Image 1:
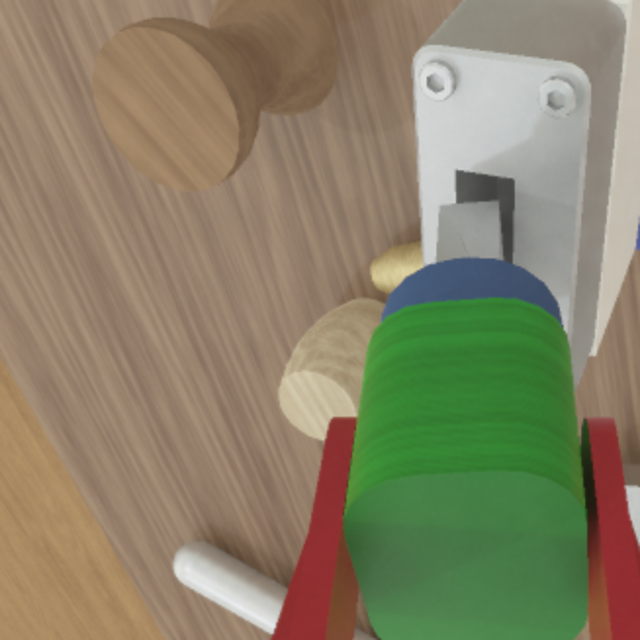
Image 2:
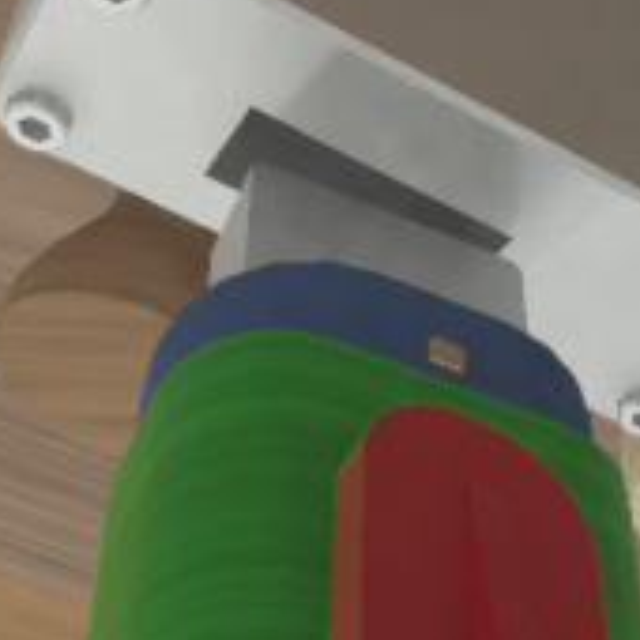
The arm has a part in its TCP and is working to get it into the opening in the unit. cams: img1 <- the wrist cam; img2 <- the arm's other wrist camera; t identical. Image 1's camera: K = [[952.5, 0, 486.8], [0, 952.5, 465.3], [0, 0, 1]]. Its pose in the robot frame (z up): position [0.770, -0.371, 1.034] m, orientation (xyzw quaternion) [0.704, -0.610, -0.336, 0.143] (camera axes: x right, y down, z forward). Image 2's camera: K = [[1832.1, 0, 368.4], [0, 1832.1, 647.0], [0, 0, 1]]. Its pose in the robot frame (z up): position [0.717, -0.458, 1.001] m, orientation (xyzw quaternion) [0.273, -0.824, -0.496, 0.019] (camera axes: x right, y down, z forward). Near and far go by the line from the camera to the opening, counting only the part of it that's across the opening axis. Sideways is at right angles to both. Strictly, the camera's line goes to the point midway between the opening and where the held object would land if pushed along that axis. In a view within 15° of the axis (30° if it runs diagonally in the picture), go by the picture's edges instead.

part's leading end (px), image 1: (476, 265)
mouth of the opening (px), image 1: (484, 243)
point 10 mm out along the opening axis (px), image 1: (469, 271)
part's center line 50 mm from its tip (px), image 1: (474, 443)
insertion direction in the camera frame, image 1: [0.30, -0.69, 0.66]
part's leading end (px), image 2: (367, 252)
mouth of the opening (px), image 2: (358, 206)
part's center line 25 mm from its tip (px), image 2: (367, 405)
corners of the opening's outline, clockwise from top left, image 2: (250, 105), (513, 238), (455, 296), (202, 174)
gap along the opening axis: 4.9 mm
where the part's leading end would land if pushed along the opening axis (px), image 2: (374, 216)
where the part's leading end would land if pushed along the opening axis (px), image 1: (483, 252)
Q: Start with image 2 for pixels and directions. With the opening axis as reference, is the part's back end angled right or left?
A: right
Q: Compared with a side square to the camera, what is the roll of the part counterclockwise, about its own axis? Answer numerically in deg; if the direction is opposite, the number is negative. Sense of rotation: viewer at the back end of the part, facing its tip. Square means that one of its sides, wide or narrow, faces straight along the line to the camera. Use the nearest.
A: -24.6
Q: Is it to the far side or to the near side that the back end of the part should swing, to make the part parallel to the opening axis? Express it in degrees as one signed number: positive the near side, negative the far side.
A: -16.3
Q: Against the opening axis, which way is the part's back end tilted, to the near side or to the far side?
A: near side
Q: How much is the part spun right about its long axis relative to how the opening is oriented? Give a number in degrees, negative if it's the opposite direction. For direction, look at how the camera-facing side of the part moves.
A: -4.9
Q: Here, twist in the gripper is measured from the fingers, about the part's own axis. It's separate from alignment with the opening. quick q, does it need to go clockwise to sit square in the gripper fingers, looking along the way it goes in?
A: yes
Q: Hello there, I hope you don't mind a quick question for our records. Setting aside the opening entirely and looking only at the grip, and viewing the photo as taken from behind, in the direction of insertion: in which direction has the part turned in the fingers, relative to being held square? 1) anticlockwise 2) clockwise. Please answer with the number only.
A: 1
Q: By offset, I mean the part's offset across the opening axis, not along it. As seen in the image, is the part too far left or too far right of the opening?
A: Too far right
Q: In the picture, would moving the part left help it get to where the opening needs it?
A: Yes
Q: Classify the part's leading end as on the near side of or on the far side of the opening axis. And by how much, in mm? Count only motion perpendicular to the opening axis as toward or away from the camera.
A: far side, 0.9 mm
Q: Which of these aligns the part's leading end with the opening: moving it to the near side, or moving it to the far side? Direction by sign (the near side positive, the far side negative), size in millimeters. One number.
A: +0.9
